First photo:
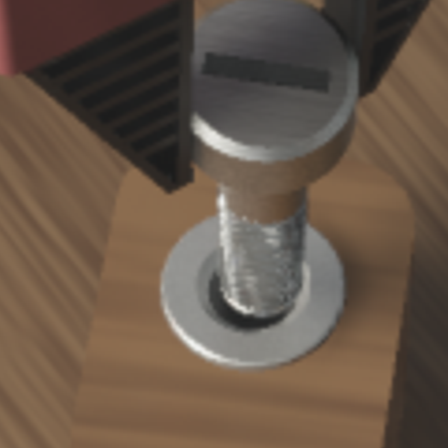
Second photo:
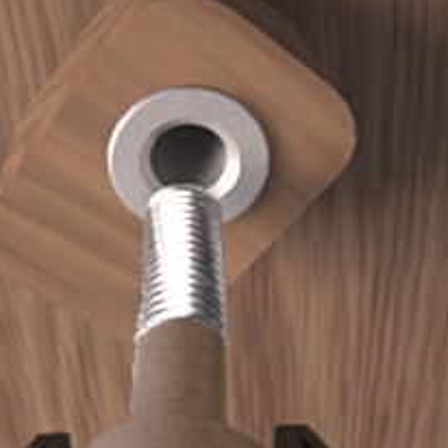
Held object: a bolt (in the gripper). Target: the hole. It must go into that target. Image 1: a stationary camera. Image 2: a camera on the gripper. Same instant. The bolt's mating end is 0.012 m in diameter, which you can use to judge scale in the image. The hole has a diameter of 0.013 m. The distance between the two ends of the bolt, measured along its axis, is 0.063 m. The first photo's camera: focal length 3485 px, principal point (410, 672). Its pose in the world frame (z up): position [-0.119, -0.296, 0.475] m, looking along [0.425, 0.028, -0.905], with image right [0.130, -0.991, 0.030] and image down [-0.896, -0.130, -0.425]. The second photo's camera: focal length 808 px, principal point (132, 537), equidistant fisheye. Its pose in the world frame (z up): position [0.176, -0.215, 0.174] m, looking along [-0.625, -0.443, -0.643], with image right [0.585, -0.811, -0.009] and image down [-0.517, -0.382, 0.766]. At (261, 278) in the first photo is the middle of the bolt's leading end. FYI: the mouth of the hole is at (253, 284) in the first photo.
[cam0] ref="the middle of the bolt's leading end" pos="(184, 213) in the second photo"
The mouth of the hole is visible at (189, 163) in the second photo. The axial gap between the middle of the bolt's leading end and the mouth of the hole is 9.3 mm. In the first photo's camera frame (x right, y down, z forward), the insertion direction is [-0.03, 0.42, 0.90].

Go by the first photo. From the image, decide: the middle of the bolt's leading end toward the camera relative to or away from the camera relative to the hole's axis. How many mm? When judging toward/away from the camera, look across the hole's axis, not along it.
5 mm toward
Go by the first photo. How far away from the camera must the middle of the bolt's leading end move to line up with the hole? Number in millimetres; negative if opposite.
5
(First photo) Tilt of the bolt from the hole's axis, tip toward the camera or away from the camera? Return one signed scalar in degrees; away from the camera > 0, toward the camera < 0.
8
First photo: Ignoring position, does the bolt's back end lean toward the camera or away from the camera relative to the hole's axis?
toward
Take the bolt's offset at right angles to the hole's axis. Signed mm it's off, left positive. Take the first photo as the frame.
-1 mm
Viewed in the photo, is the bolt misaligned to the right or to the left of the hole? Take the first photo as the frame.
Right
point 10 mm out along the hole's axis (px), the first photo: (252, 246)
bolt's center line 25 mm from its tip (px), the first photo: (263, 202)
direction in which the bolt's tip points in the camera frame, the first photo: [-0.05, 0.29, 0.96]
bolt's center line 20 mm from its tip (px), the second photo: (182, 295)
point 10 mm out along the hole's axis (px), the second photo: (192, 188)
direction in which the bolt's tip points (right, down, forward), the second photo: [0.06, -0.84, 0.53]
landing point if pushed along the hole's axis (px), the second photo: (182, 188)
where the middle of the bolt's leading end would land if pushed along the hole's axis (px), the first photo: (262, 313)
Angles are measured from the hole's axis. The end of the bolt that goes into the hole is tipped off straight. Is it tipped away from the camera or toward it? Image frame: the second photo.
toward
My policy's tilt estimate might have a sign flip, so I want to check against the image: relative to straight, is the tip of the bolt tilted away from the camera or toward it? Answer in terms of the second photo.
The tip is tilted toward the camera.
